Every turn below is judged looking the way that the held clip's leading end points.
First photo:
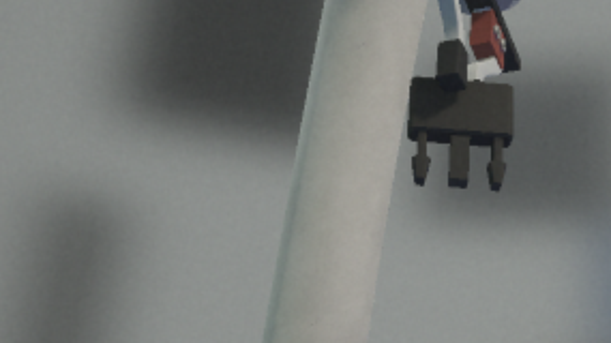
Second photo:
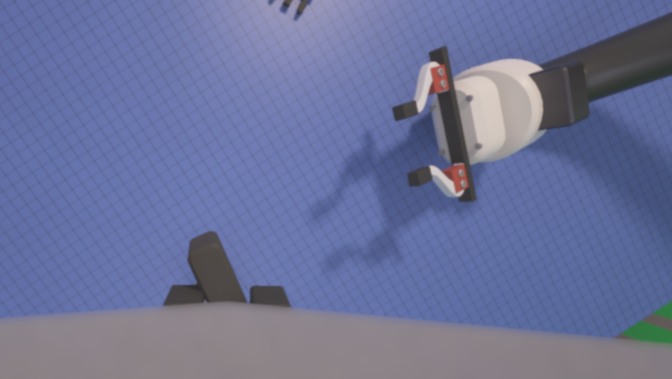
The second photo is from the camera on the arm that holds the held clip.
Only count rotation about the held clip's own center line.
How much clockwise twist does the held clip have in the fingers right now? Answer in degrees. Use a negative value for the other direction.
-24
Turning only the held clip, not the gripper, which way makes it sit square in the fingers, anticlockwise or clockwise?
Clockwise
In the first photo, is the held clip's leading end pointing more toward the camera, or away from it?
Toward
